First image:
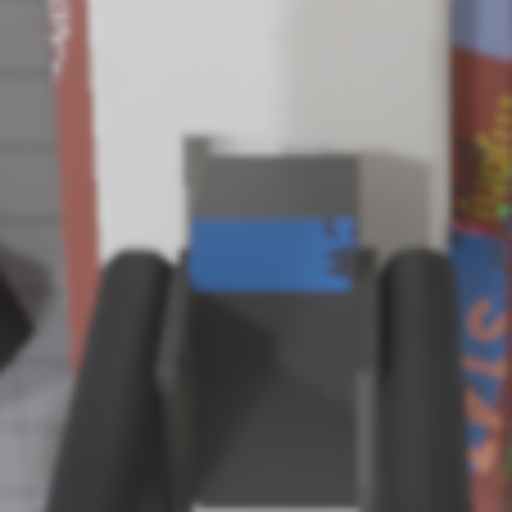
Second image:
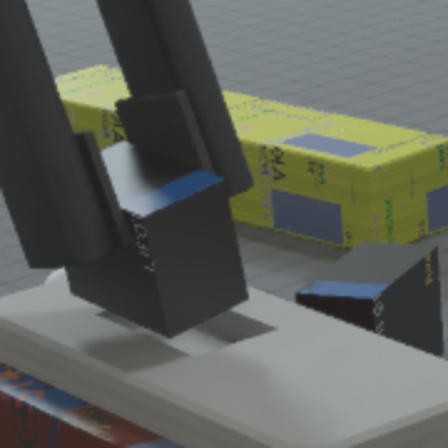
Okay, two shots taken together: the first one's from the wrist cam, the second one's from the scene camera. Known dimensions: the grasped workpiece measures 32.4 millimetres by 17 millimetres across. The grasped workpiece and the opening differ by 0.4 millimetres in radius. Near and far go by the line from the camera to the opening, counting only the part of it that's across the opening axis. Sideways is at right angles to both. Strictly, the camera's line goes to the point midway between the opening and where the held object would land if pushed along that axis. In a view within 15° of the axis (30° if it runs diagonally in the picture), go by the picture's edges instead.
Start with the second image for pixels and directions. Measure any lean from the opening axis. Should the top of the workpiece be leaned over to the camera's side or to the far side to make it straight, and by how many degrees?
To the far side, 6 degrees.
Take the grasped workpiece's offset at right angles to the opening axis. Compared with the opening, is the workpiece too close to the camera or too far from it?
Too close
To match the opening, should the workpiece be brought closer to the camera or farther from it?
Farther
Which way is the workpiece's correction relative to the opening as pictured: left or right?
Right
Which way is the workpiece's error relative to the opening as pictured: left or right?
Left
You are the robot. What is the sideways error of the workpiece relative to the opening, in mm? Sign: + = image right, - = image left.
-4.3 mm
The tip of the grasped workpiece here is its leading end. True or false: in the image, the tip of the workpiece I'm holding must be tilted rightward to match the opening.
False
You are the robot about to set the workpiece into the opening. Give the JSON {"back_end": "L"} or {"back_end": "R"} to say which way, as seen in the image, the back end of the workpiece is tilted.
{"back_end": "L"}
